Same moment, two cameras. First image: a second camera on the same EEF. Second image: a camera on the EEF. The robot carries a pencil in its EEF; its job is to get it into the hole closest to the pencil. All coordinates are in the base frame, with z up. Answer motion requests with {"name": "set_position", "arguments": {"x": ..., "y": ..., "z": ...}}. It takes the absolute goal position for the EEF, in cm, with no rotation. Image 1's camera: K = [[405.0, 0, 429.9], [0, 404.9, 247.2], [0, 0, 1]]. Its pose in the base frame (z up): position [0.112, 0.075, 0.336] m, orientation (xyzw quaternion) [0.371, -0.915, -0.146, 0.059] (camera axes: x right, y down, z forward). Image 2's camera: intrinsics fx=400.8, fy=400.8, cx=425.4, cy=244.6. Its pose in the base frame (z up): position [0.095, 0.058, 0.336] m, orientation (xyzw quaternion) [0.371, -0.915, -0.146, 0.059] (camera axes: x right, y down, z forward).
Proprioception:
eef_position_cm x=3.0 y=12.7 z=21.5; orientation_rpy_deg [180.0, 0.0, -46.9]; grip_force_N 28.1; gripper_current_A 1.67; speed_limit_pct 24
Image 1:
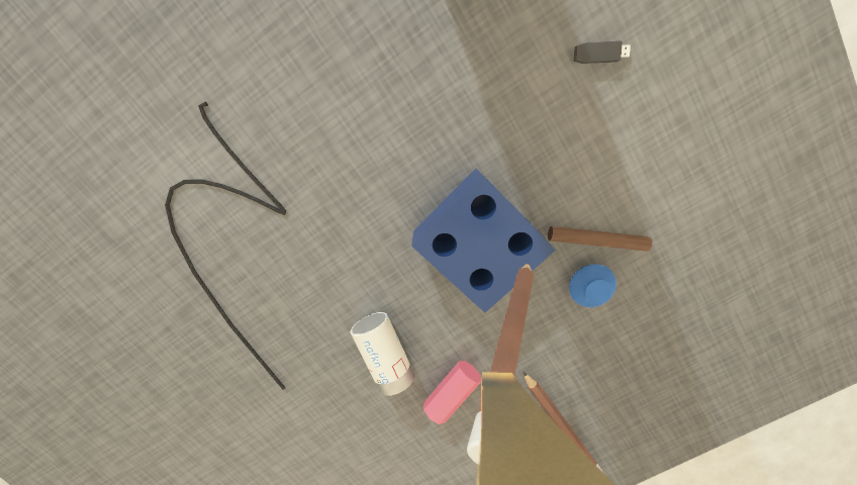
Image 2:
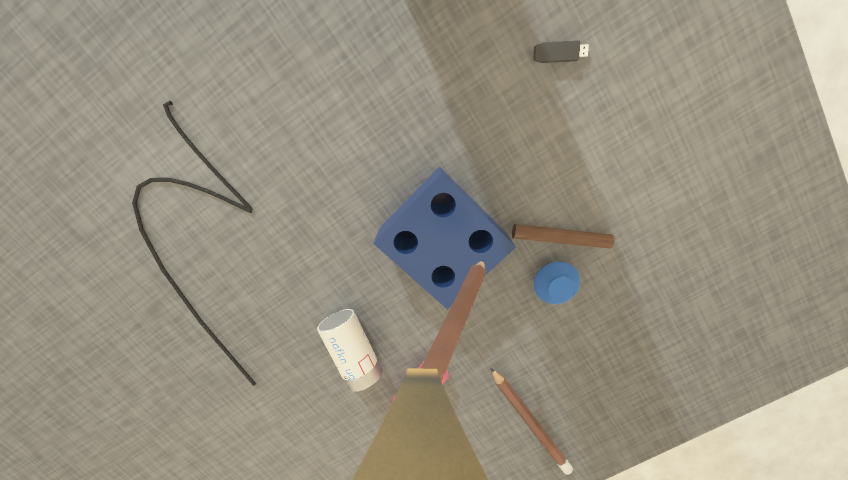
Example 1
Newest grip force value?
28.1 N
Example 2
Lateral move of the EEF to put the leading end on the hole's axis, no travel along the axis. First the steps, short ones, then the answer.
Now at x=3.0 y=12.7 z=21.5
Move by x=-0.3 y=-0.3 z=0.0
x: 3.0 - 0.3 = 2.7
y: 12.7 - 0.3 = 12.4
z: 21.5 + 0.0 = 21.5
Answer: {"name": "set_position", "arguments": {"x": 2.7, "y": 12.4, "z": 21.5}}
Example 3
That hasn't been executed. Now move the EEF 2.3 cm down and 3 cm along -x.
{"name": "set_position", "arguments": {"x": 0.0, "y": 12.7, "z": 19.2}}
